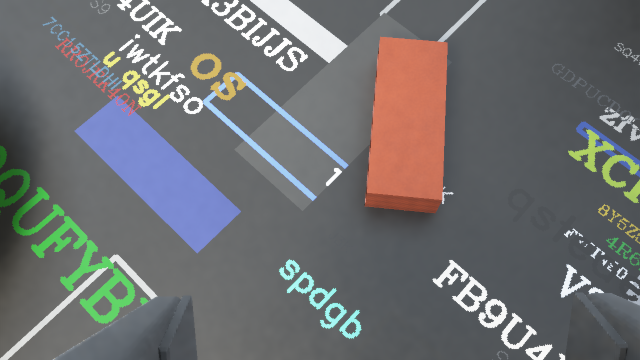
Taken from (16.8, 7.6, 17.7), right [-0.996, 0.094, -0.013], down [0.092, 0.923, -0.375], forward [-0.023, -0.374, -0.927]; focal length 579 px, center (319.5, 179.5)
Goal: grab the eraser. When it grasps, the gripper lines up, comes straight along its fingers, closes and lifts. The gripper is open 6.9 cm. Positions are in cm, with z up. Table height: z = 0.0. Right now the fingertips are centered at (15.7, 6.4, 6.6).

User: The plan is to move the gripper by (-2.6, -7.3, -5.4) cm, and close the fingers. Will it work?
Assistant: Yes

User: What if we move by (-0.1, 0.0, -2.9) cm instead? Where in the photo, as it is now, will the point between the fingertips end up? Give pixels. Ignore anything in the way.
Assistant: (375, 353)

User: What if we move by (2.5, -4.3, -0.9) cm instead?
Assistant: (242, 156)

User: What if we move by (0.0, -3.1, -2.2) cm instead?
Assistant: (356, 216)

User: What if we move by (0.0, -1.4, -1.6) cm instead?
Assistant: (365, 278)

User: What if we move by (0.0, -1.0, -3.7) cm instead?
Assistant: (363, 312)

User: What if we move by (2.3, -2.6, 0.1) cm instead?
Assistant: (251, 214)
